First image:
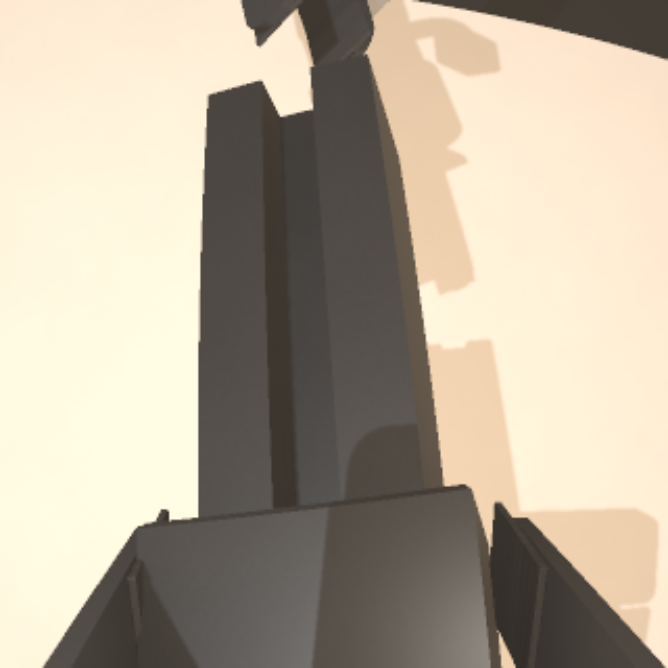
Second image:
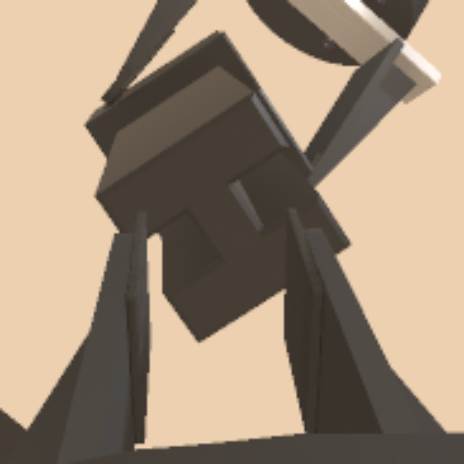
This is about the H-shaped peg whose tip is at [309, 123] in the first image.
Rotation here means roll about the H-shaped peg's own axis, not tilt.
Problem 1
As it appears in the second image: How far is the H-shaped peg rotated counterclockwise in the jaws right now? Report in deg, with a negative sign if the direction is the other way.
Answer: -16

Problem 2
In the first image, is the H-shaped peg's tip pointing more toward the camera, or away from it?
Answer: away

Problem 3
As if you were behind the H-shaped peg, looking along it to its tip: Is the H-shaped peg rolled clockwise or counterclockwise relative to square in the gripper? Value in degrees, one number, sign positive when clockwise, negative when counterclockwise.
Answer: -16
